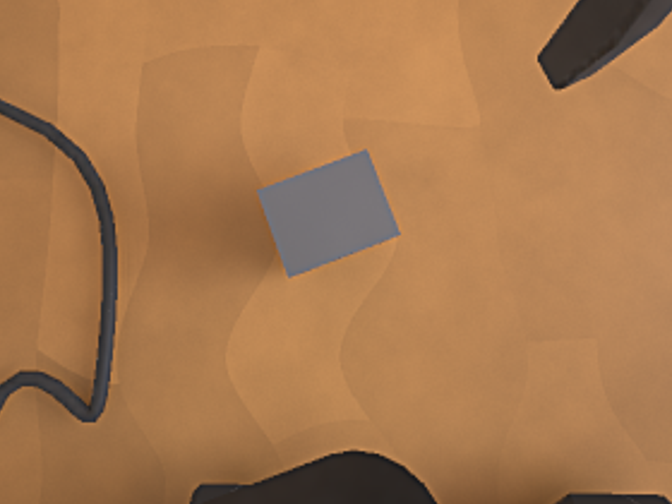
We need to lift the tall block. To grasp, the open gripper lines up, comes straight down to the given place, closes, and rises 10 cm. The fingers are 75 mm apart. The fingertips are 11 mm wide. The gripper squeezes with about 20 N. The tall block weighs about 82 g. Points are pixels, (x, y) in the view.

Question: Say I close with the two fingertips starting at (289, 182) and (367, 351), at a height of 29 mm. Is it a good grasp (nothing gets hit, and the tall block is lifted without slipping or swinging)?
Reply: Yes.
